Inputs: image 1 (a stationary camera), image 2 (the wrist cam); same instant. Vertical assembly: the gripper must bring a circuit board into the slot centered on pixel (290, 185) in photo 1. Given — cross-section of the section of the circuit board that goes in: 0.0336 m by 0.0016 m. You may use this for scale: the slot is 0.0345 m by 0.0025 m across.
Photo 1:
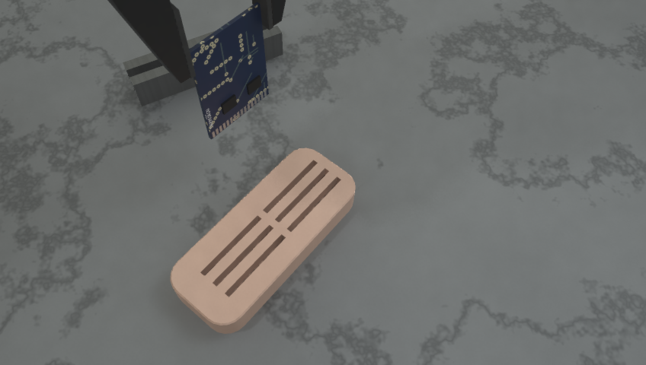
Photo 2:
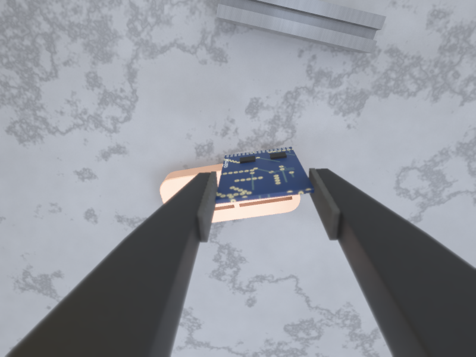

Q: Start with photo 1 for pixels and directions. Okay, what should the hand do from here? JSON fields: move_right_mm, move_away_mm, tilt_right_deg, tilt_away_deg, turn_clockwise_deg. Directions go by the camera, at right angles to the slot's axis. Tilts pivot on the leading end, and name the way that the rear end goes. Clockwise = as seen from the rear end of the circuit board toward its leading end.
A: {"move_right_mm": 18.7, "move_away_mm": -22.2, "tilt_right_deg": 0, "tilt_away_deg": -1, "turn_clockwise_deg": -2}
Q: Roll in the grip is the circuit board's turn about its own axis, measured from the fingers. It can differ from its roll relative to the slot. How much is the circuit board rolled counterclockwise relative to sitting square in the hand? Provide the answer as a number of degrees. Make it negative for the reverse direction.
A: 5.4
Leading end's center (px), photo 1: (239, 115)
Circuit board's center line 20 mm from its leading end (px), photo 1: (234, 83)
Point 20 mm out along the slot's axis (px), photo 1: (289, 162)
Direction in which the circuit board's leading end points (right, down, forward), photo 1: [-0.02, 0.52, 0.85]
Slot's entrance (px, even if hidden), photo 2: (262, 182)
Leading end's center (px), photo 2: (258, 152)
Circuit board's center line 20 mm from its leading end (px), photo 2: (259, 166)
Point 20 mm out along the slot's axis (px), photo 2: (263, 197)
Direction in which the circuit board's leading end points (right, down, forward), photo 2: [0.04, -0.37, 0.93]
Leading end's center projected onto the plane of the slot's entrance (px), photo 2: (256, 138)
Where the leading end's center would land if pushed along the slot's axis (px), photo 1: (245, 149)
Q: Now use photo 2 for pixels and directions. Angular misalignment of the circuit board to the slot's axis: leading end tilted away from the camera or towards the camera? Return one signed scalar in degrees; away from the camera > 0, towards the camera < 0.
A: 1.2
